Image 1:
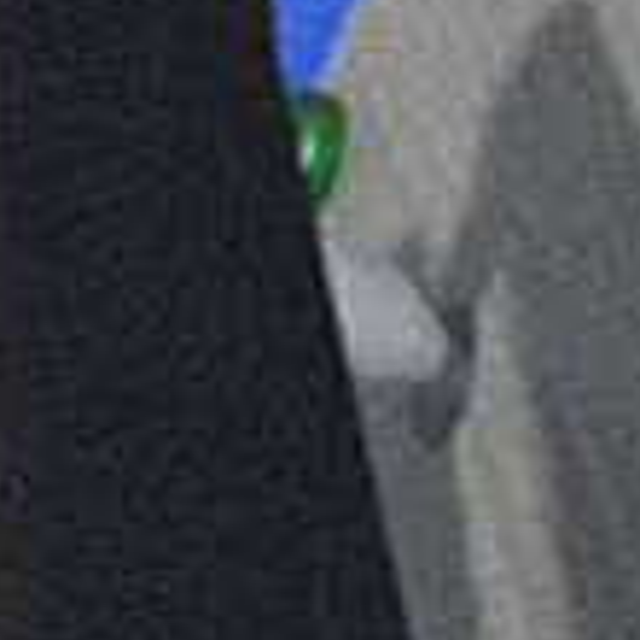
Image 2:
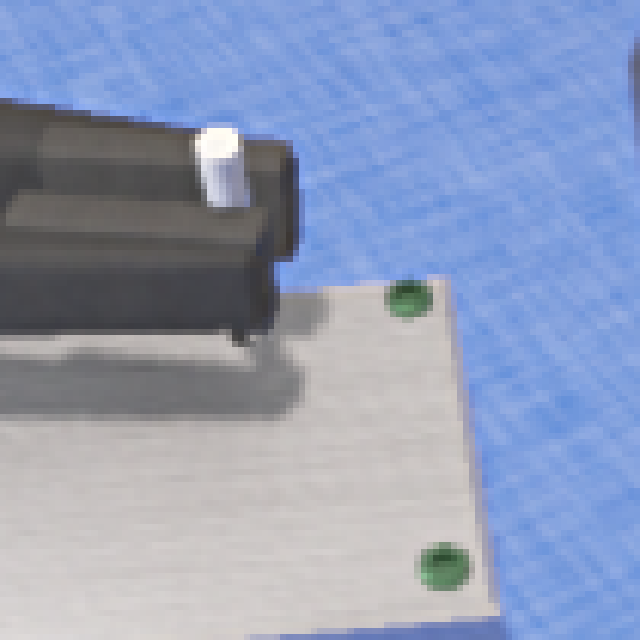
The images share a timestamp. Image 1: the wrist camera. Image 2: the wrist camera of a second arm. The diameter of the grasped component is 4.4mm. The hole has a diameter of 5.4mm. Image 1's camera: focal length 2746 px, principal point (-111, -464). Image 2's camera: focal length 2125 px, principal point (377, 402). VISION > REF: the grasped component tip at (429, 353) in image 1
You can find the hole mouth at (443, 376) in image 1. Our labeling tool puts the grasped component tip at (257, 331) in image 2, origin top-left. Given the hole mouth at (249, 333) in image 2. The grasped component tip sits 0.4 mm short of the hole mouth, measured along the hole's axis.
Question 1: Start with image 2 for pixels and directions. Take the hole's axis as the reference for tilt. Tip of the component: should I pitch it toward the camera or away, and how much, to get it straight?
Toward, 13°
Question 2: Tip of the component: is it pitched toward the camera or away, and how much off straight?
Away, 13°
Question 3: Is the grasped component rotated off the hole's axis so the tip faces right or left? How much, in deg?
right, 3°
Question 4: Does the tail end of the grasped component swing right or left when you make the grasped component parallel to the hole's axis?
right
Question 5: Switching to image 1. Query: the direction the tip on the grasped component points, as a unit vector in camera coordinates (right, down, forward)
[0.84, 0.49, 0.24]
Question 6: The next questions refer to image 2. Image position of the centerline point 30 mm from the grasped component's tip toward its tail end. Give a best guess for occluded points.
(224, 176)
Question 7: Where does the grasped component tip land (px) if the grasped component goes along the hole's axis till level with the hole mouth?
(257, 333)
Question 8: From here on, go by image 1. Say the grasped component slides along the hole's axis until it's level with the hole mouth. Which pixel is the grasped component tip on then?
(439, 356)
